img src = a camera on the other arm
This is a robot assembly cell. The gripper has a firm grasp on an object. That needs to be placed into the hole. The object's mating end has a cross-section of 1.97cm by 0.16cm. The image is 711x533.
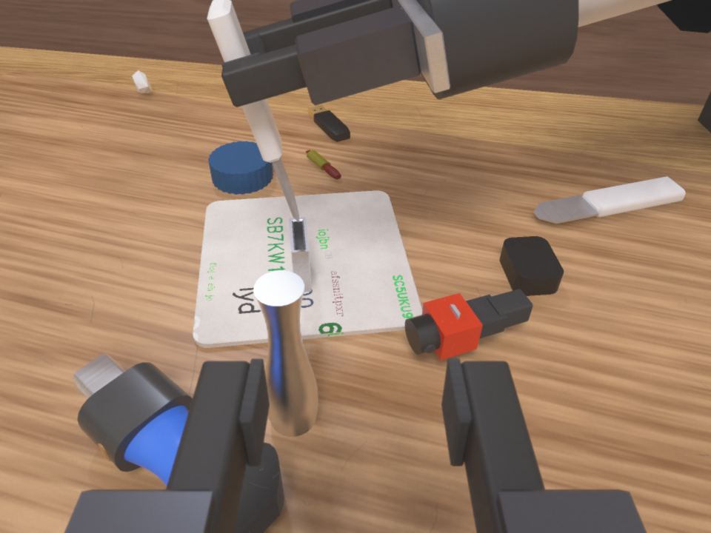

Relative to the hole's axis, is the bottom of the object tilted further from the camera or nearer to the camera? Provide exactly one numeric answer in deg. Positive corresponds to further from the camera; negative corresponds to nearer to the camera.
-3
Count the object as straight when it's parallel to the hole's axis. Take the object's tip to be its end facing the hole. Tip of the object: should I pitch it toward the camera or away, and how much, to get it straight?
Away, 3°
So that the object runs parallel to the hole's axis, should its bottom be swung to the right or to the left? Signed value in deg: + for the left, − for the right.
14
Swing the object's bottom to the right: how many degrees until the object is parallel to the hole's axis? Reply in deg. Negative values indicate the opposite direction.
-14
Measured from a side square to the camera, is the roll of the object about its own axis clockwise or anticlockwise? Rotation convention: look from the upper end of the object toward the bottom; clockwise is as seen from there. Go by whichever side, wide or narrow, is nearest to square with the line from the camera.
clockwise
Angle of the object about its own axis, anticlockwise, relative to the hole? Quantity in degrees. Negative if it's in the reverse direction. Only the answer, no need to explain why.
0
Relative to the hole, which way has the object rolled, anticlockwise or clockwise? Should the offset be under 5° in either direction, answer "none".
none
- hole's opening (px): (298, 234)
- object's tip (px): (298, 218)
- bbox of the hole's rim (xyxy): [293, 219, 304, 249]
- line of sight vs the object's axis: 57°
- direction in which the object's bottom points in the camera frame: [0.23, 0.73, 0.64]
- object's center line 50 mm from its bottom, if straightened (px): (292, 124)
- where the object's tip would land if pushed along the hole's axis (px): (299, 234)
